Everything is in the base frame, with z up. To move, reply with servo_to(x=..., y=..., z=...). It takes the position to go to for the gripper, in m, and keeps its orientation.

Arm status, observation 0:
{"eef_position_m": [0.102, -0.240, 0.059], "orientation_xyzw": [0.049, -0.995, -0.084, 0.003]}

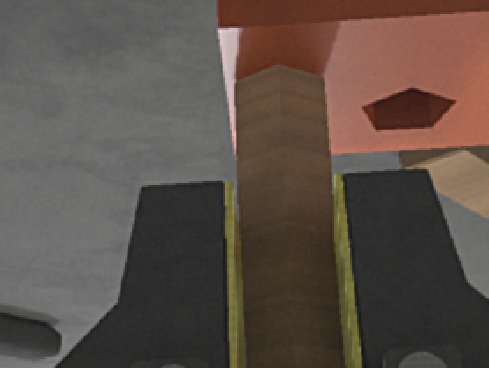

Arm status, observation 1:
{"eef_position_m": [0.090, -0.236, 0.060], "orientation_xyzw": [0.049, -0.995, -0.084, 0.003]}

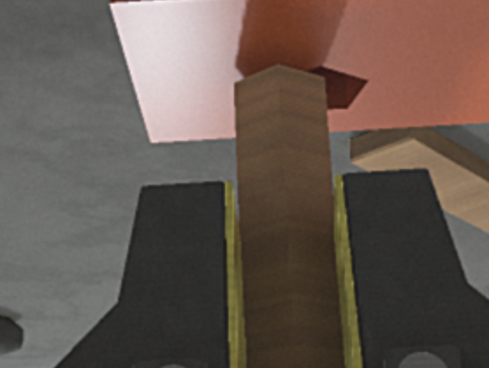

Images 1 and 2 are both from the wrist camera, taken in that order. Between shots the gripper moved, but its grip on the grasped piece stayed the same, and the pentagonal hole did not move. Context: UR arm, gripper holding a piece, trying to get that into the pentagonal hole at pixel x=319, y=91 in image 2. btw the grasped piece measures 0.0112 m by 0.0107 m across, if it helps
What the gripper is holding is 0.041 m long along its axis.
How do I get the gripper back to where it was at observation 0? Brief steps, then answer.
Now at [0.090, -0.236, 0.060]
Move by [0.012, -0.004, -0.001]
x: 0.090 + 0.012 = 0.102
y: -0.236 - 0.004 = -0.240
z: 0.060 - 0.001 = 0.059
Answer: servo_to(x=0.102, y=-0.240, z=0.059)
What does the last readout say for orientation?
[0.049, -0.995, -0.084, 0.003]
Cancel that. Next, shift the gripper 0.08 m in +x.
servo_to(x=0.170, y=-0.236, z=0.060)
